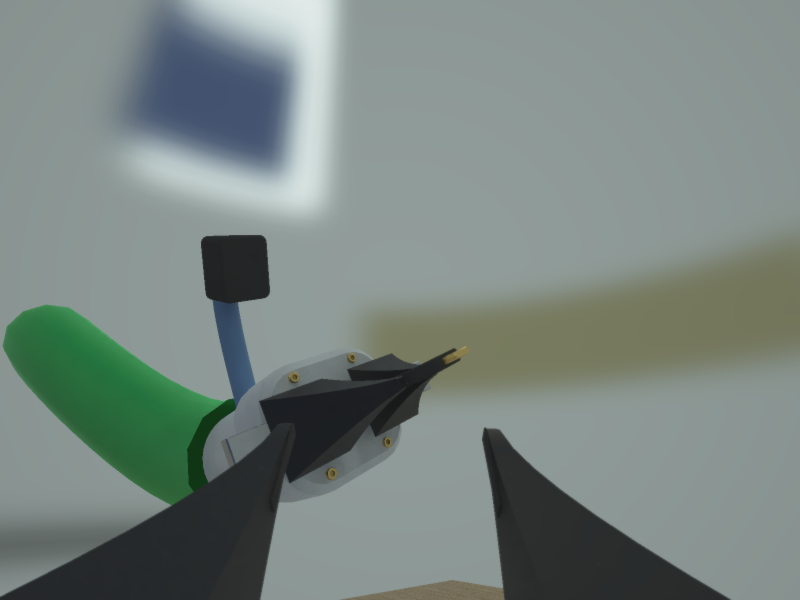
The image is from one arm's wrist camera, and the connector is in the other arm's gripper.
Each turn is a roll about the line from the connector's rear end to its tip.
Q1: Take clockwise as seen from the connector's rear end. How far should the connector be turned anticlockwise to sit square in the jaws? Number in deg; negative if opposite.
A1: 3

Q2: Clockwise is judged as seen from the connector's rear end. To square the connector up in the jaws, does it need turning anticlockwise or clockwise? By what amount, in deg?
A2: anticlockwise, 3°

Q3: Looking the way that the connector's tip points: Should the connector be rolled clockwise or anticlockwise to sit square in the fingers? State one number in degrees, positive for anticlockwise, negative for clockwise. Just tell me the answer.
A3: 3
